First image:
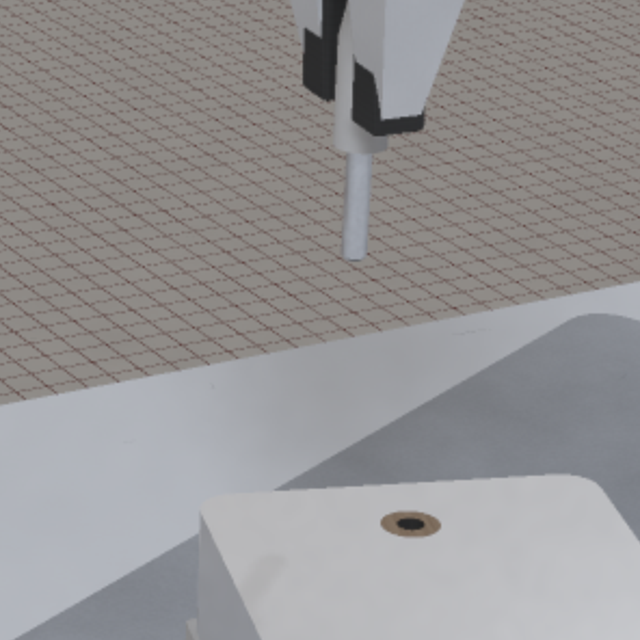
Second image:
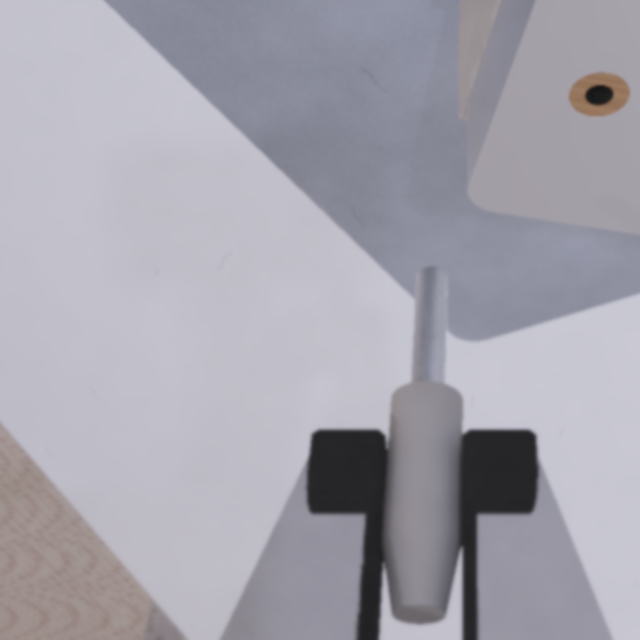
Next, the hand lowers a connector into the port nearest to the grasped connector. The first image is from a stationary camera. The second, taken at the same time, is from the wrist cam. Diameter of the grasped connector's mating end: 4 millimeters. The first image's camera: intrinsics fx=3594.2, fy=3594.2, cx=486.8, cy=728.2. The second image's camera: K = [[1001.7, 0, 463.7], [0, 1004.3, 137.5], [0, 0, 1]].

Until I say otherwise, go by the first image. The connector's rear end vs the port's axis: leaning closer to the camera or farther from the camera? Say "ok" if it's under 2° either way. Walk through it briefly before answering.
If it were straight, the connector would be seen about 69° from end-on
It's seen about 69° from end-on
Its rear end leans 69 - 69 = 0°
Answer: ok

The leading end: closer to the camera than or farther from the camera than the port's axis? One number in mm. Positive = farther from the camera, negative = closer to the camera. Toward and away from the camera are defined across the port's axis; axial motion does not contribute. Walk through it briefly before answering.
The first image: leading end at [353, 258], port at [410, 524]
The second image: leading end at [432, 272], port at [599, 94]
Let g be the gap along the axis, d the offset away from the first image's camera, and s the offset to the right in the first image
s ≈ -10.8 mm
In the first image it looks 39.8 mm out along the axis: 0.9 g + 0.43 d = 39.8
In the second image it looks 19.6 mm out along the axis: 0.7 g - 0.45 d - 0.55 s = 19.6
Solving: g = 33.7 mm, d = 22.0 mm
Answer: 22.0

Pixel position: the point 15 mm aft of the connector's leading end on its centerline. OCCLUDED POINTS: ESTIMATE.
[358, 164]

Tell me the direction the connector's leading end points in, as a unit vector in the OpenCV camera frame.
[-0.07, 0.88, 0.47]

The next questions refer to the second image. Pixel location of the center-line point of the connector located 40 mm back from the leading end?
[419, 598]

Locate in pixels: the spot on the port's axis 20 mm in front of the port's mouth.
[612, 196]

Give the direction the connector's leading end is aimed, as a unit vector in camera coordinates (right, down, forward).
[0.01, -0.71, 0.70]

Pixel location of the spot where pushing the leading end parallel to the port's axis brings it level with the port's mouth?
[437, 89]

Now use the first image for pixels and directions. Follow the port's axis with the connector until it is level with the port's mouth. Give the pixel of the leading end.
[343, 460]

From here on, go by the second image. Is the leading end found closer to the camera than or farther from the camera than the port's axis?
closer

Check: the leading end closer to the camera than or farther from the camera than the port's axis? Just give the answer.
closer
